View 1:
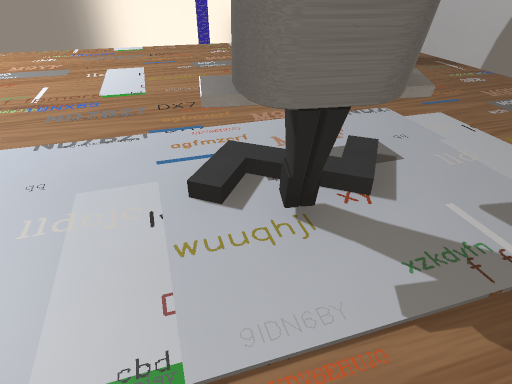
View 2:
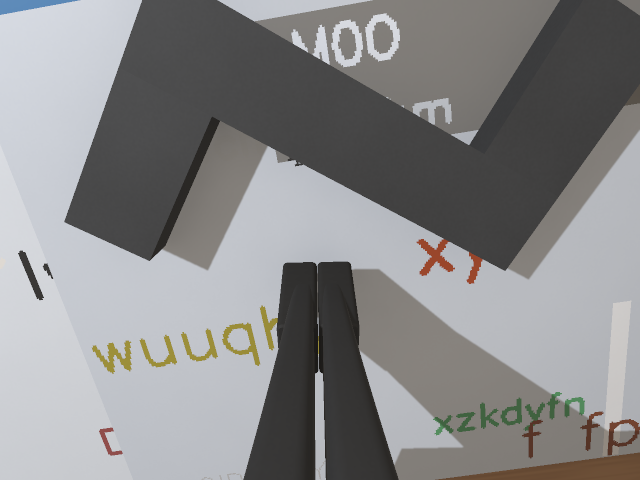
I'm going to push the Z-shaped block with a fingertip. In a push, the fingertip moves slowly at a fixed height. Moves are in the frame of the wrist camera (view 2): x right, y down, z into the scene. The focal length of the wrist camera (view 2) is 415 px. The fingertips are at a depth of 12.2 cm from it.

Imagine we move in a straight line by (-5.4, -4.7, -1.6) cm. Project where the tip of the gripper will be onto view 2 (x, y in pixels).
(107, 106)

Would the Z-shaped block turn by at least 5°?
Yes.
